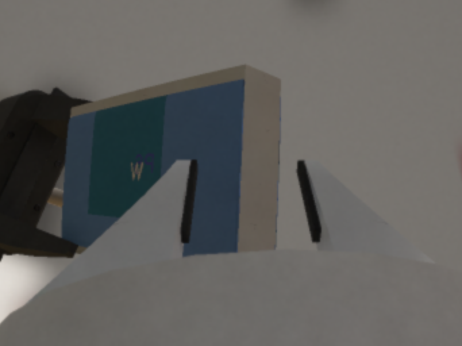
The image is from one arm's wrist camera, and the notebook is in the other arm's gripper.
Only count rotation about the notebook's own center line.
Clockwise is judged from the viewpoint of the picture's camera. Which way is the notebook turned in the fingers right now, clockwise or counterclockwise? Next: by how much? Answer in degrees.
22 degrees counterclockwise

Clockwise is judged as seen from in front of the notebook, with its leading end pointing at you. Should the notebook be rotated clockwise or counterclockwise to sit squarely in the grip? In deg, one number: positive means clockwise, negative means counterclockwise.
22
